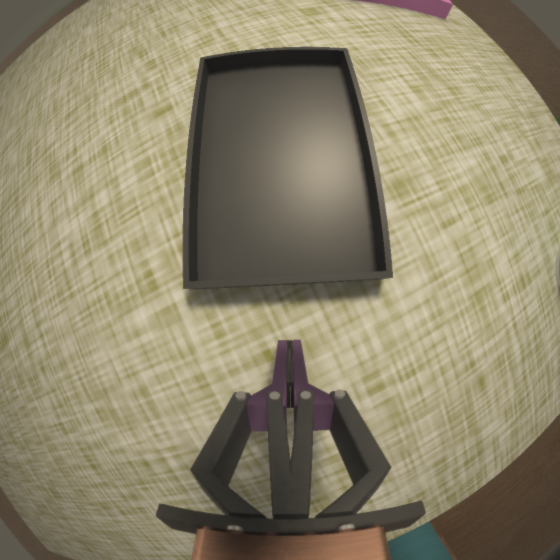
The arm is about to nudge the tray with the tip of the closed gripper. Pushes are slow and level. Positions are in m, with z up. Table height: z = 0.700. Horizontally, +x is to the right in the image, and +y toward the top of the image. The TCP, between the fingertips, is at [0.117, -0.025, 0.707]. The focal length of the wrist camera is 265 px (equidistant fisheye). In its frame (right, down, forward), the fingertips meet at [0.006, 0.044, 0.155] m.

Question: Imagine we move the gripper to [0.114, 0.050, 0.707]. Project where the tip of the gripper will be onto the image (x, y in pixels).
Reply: [283, 230]

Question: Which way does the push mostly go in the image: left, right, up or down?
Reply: up

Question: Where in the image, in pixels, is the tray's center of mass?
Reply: [280, 144]

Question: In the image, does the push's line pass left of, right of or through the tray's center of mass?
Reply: Through it

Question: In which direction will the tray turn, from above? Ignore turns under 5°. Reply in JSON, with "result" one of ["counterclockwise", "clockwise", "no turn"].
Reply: {"result": "no turn"}
